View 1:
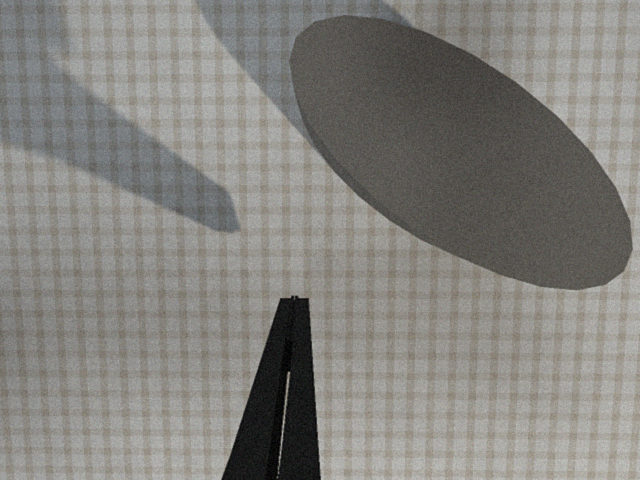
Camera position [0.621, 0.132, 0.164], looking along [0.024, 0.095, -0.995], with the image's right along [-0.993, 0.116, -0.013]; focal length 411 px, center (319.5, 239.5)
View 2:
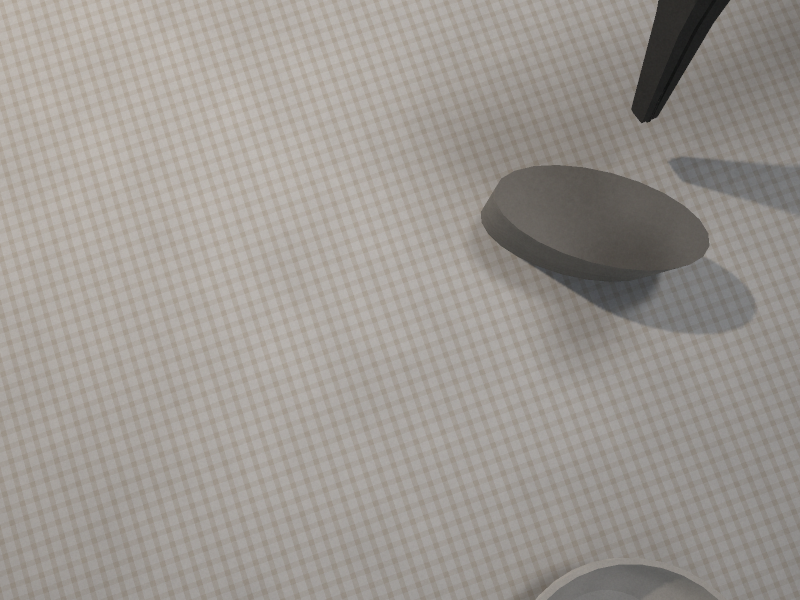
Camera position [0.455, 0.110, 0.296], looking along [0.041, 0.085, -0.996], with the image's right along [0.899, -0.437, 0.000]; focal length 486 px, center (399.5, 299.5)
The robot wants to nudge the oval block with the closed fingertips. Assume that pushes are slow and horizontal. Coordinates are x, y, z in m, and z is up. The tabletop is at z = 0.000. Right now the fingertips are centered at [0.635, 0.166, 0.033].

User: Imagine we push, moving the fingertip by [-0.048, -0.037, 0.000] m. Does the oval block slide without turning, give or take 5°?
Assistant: Yes
